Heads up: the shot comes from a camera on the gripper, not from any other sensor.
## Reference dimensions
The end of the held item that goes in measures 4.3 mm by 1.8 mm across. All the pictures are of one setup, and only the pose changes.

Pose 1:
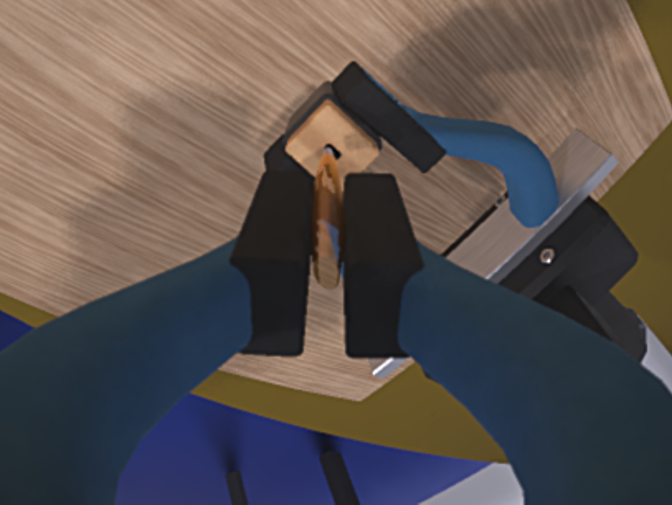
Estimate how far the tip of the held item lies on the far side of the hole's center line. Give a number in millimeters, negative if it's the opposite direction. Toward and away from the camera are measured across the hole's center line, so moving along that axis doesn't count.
-0.7

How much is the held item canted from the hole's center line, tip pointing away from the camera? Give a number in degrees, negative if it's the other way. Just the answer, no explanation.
0

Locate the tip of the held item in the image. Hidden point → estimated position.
(329, 156)

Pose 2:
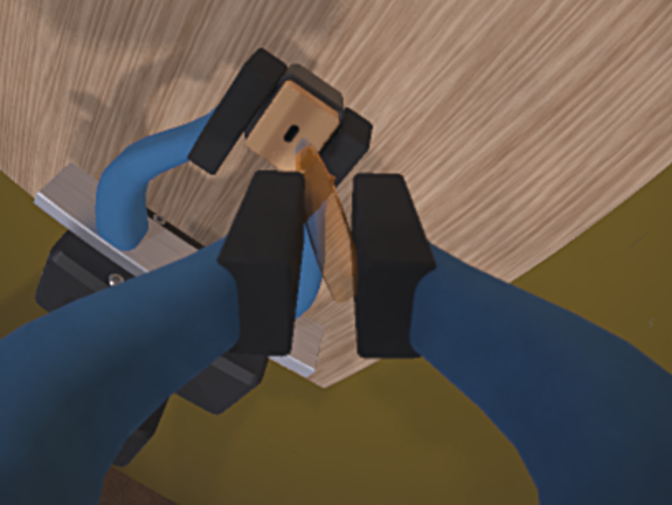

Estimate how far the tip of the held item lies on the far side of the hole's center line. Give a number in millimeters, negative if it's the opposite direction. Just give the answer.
1.3

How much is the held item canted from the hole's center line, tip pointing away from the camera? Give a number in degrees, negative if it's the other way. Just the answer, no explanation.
-3

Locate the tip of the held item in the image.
(301, 145)

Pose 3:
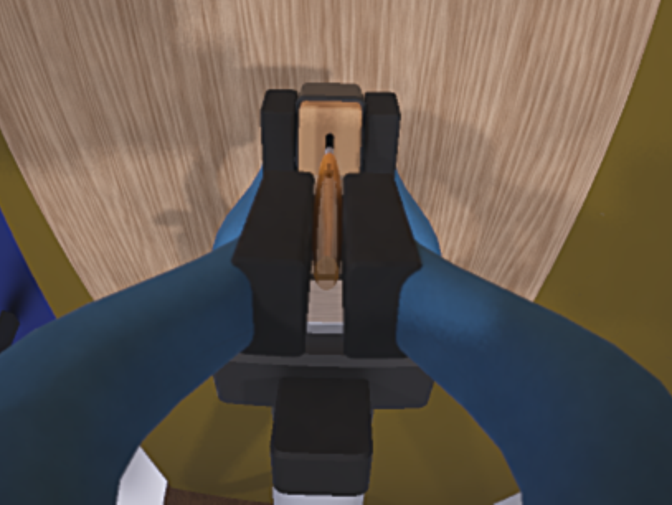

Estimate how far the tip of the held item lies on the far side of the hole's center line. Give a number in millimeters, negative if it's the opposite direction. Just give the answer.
0.0

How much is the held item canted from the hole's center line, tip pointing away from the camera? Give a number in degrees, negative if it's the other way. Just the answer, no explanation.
0

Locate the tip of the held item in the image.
(329, 156)

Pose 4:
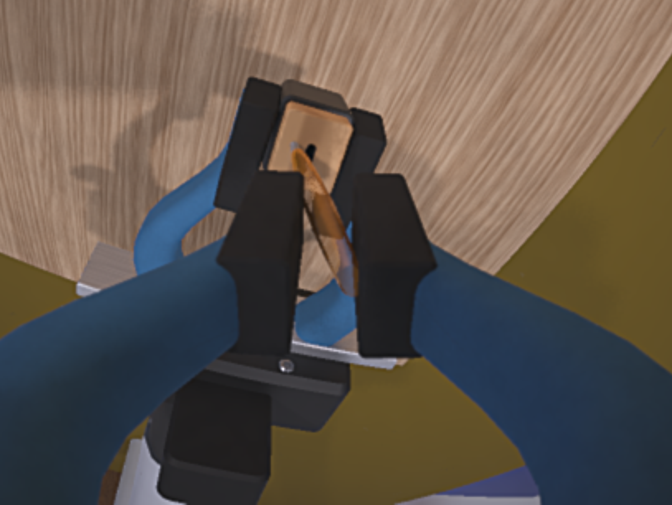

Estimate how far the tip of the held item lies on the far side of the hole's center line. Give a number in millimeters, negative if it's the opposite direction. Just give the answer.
-1.5

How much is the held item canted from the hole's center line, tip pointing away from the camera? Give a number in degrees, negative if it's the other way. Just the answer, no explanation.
-3

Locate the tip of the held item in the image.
(295, 149)

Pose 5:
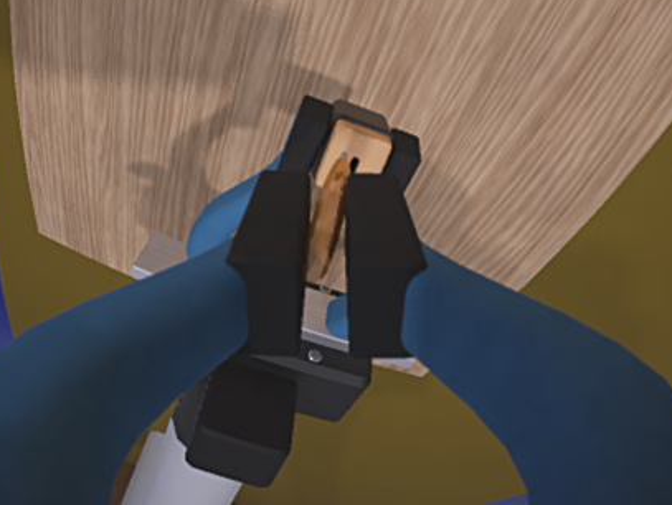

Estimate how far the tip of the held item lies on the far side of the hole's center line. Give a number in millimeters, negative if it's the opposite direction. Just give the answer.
-7.4

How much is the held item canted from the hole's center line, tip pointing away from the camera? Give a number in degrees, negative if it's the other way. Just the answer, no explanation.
2

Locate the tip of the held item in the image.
(342, 160)

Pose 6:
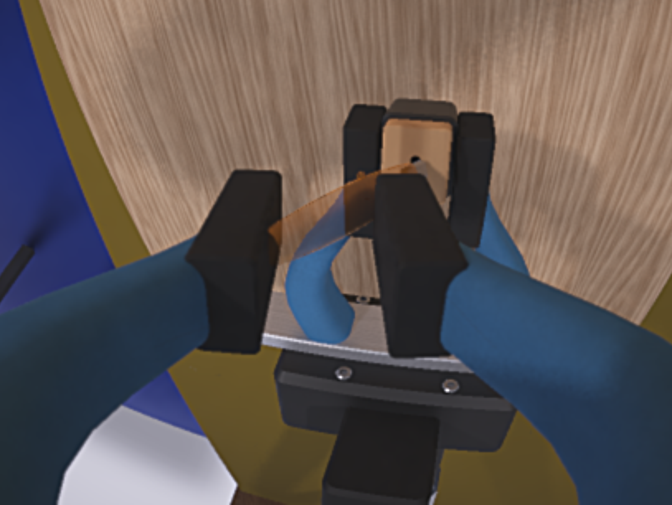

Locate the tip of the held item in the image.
(422, 168)

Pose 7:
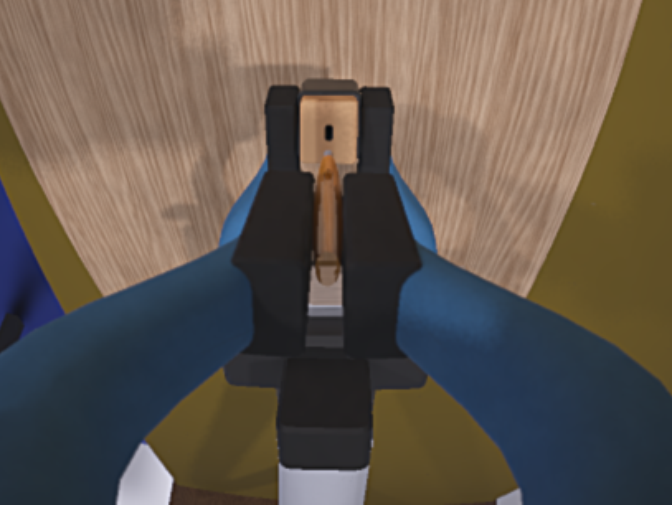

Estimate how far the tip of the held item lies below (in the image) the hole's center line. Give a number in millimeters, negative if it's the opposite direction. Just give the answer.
0.0

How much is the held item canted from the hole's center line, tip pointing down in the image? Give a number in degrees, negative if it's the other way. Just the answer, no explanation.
1

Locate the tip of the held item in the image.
(328, 158)
